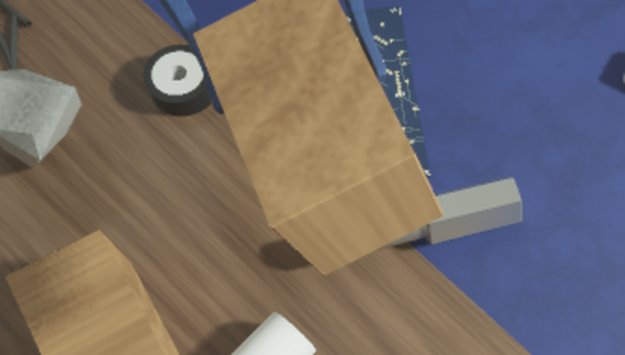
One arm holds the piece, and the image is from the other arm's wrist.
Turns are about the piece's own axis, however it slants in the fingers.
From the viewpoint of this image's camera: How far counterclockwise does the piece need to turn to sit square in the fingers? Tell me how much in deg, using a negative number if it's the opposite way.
-21
